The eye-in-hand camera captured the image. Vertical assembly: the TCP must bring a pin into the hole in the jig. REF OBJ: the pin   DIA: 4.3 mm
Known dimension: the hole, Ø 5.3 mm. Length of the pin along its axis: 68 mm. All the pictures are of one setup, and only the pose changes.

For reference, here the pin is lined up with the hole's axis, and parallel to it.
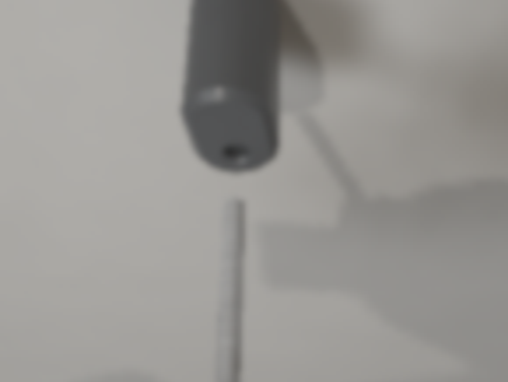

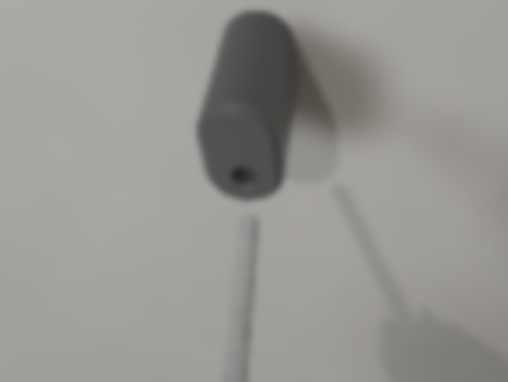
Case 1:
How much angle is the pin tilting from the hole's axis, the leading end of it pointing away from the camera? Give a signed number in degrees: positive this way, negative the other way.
-6
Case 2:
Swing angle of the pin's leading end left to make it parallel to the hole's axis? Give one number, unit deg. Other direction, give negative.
-5
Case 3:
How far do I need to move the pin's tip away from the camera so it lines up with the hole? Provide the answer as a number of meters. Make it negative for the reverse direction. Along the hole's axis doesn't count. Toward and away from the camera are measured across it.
0.0045

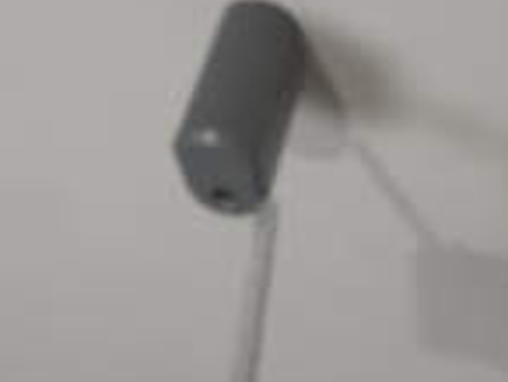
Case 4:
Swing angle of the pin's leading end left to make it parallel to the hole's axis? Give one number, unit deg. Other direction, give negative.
-7
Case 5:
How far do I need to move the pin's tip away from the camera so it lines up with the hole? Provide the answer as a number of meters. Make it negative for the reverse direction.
0.0047

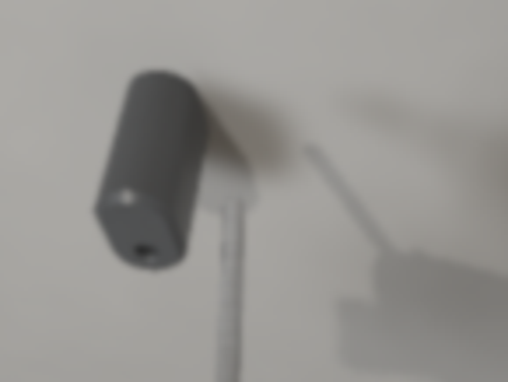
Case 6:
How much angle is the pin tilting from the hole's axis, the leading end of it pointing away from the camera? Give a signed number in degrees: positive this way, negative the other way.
-5
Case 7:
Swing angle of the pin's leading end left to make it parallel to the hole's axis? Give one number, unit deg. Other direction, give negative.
-5
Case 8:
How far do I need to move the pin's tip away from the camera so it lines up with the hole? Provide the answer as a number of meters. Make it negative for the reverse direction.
0.0246

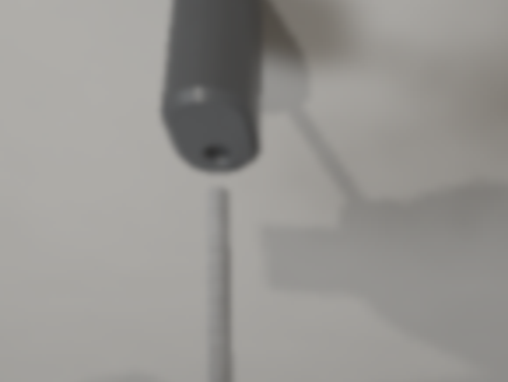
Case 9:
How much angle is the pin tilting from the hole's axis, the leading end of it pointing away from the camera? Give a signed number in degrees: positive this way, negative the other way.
-5
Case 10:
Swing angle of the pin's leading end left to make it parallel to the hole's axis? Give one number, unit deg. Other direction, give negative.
-3
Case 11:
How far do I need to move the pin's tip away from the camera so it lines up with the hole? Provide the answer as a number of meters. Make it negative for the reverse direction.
0.0034

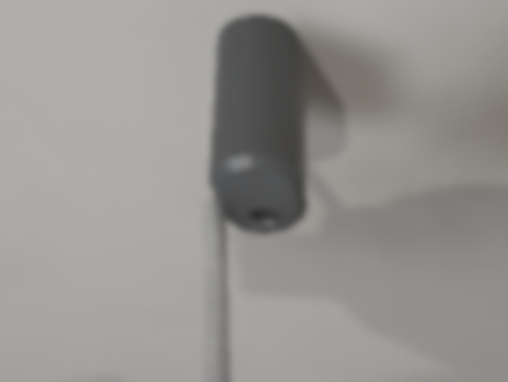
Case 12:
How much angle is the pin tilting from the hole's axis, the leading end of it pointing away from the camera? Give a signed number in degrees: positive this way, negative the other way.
0
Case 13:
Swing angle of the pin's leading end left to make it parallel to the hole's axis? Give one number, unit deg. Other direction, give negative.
-4
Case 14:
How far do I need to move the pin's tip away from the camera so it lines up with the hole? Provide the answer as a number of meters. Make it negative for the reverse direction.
0.0050

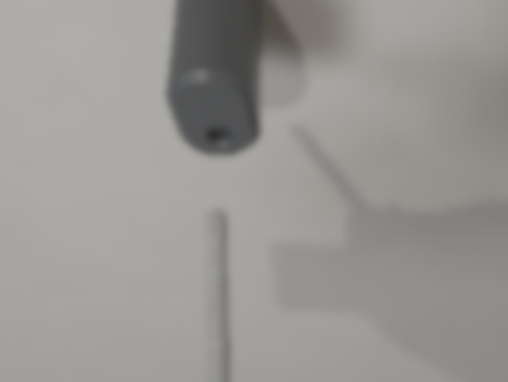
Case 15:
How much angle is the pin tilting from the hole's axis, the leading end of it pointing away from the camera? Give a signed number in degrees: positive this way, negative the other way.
3
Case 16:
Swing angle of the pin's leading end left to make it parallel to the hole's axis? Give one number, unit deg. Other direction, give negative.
-3
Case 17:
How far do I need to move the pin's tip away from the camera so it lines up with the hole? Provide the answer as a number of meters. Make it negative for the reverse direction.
-0.0014
